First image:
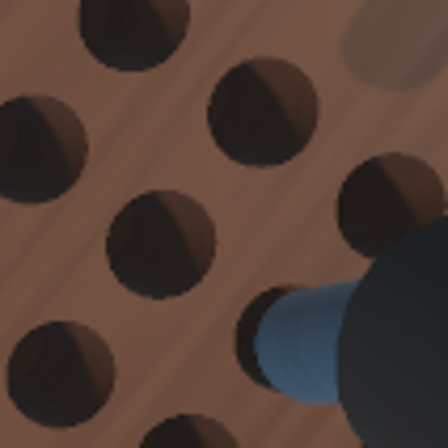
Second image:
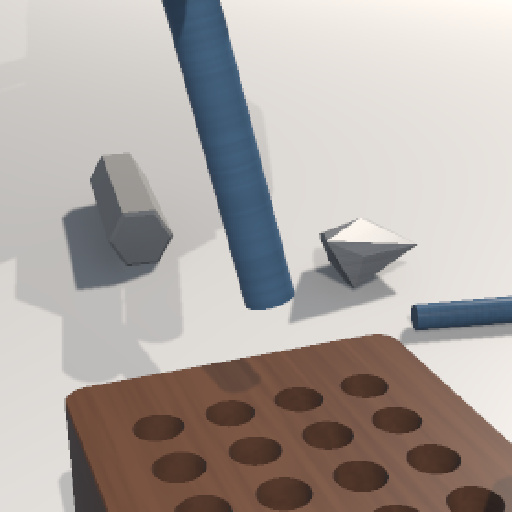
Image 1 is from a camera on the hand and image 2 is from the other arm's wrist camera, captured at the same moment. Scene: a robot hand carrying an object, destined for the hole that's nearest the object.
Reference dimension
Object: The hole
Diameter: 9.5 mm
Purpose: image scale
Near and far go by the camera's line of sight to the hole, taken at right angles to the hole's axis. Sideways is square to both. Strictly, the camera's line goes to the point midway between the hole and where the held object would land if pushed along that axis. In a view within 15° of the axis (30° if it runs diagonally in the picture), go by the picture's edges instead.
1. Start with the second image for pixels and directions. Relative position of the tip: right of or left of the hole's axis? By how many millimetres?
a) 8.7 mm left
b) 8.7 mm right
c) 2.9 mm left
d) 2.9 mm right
d

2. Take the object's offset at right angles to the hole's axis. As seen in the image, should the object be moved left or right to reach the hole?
Left

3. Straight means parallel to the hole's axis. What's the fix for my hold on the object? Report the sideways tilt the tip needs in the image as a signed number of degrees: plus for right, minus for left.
-13.0°

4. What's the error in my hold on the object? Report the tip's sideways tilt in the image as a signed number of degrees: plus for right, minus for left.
13.0°

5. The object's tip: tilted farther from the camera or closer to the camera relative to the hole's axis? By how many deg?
2.7° closer

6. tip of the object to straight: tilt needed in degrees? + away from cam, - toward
+2.7°

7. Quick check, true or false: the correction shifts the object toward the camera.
False

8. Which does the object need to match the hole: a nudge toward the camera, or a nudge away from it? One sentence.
It needs a nudge away from the camera.
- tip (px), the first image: x=316, y=346
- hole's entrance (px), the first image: x=161, y=244
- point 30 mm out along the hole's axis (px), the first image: x=316, y=298
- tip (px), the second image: x=269, y=299
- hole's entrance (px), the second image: x=255, y=450
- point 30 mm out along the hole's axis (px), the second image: x=252, y=296
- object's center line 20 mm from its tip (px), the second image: x=239, y=185
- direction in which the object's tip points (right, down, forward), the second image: [0.24, 0.92, 0.33]
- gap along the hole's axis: 30.3 mm
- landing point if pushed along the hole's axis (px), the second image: x=271, y=456
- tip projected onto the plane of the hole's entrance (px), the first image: x=159, y=284
